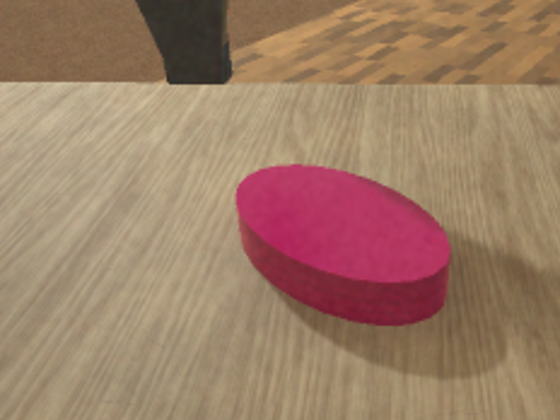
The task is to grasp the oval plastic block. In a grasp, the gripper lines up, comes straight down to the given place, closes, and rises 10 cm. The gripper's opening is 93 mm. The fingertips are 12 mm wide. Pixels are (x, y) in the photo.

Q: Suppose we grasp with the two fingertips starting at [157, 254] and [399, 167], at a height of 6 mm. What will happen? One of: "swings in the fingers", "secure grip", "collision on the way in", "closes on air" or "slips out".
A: secure grip
